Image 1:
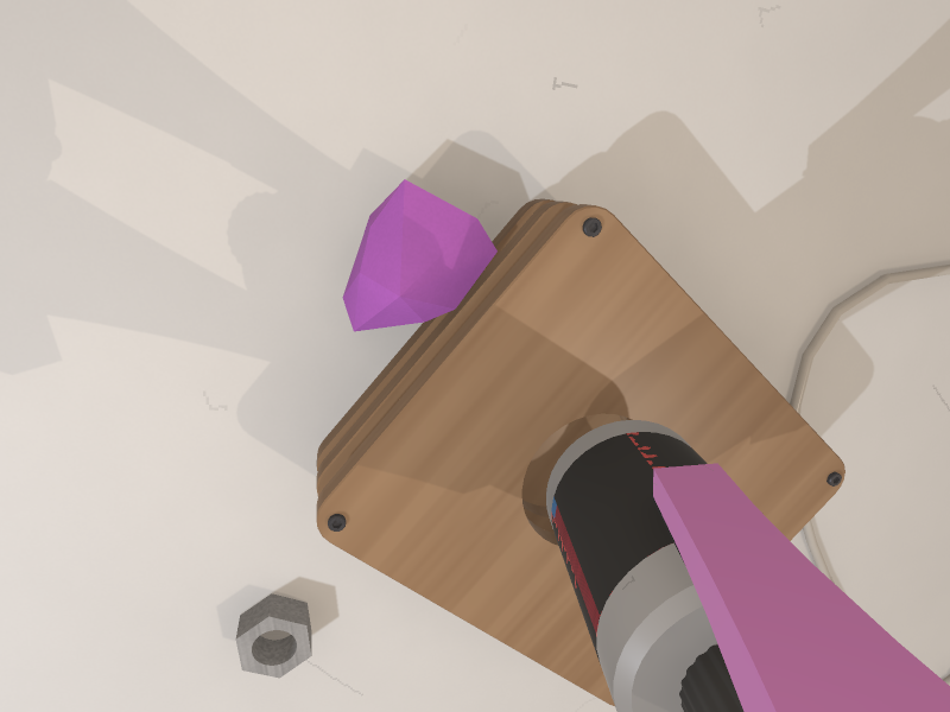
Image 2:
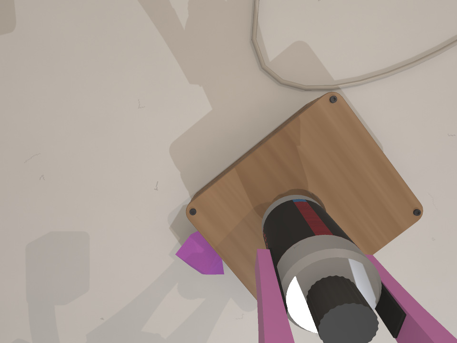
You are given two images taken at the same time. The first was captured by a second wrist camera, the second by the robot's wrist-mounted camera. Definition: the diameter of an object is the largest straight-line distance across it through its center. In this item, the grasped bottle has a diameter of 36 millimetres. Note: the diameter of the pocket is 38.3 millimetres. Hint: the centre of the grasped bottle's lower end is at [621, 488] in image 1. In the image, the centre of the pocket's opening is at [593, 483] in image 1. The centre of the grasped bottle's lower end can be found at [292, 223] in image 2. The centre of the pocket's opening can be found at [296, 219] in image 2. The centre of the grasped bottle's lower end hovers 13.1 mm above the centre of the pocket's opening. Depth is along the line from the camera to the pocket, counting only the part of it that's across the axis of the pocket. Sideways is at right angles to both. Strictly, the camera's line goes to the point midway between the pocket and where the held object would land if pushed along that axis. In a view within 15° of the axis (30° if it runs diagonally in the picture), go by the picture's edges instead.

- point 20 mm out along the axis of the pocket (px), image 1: [631, 526]
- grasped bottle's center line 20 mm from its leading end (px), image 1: [652, 539]
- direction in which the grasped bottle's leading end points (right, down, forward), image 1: [-0.08, -0.32, 0.94]
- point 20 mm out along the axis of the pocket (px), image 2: [306, 230]
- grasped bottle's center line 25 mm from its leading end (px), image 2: [306, 248]
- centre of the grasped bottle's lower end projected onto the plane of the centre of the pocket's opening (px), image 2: [287, 216]
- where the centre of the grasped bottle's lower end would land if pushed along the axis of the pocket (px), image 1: [597, 462]
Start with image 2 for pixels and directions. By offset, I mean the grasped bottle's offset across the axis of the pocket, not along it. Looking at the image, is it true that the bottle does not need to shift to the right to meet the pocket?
No
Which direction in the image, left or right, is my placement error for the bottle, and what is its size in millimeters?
Left, 5.7 mm
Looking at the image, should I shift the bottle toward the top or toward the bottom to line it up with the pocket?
Shift it toward the bottom of the image.
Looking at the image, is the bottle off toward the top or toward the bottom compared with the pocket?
It's off toward the top of the image.
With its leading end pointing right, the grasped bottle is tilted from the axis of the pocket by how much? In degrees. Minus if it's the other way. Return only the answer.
1
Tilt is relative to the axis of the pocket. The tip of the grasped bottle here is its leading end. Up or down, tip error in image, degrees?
Up 9°
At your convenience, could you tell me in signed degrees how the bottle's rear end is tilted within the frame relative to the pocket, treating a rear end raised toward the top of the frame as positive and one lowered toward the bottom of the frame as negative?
-9°
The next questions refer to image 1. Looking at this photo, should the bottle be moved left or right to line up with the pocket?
It should be moved left.
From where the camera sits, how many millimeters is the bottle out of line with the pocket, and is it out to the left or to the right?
4.2 mm, to the right
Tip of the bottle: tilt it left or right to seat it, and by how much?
Left by 7°
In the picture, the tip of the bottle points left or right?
right
